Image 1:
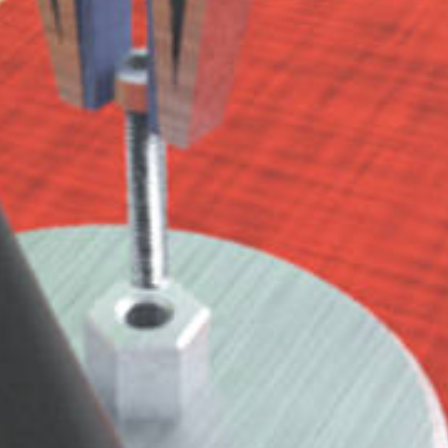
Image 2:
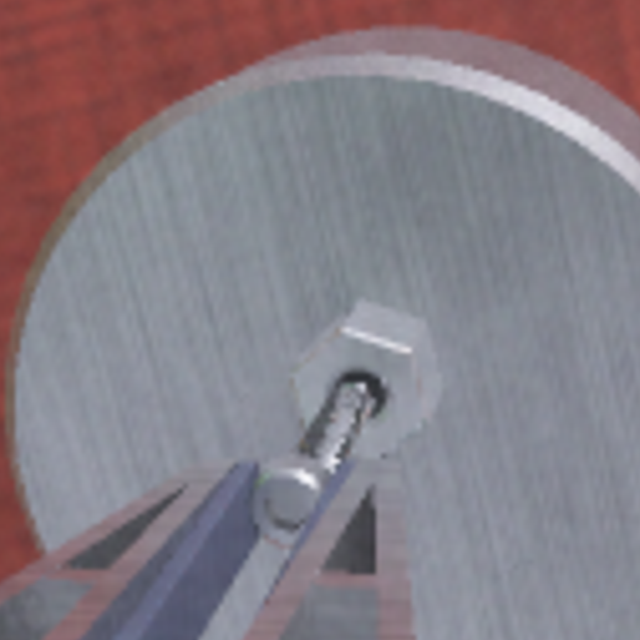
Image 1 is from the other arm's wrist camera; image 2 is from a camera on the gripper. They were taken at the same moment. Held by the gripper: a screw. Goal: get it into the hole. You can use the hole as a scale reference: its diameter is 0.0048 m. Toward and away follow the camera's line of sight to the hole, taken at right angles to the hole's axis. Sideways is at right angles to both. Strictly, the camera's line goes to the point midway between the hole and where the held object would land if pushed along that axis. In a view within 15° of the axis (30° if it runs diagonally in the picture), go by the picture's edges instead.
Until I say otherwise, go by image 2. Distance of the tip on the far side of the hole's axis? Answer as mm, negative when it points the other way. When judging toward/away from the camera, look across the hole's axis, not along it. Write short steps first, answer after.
Image 2: tip at (350, 402), hole at (358, 397)
Image 1: tip at (149, 281), hole at (145, 311)
Let g be the gap along the axis, d the offset away from image 2's camera, and s the offset to the right in image 2
s ≈ -0.3 mm
In image 2 it looks 0.7 mm out along the axis: 0.34 g + 0.94 d = 0.7
In image 1 it looks 3.2 mm out along the axis: 0.78 g - 0.21 d - 0.58 s = 3.2
Solving: g = 3.7 mm, d = -0.6 mm
Answer: -0.6
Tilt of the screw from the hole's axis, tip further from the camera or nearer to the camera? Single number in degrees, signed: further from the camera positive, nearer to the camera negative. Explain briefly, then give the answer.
Tip at (350, 402)
20 mm back along its center line: (303, 482)
If it were straight, that would be at (305, 481)
The difference has a component of 2.2 px further from the camera
At about 12.18 px/mm, that's 2.2 / 12.18 = 0.2 mm
Its back end leans asin(0.2 / 20) = 1° that way, so its tip points nearer to the camera
Answer: -1
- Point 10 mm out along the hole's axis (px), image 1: (144, 234)
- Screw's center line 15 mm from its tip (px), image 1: (146, 159)
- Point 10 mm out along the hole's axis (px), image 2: (338, 433)
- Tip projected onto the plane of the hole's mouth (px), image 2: (358, 390)
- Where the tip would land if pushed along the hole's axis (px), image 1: (149, 308)
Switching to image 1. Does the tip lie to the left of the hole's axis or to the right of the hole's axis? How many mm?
Right, 0.4 mm
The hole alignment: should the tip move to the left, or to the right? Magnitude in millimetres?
Left, 0.4 mm
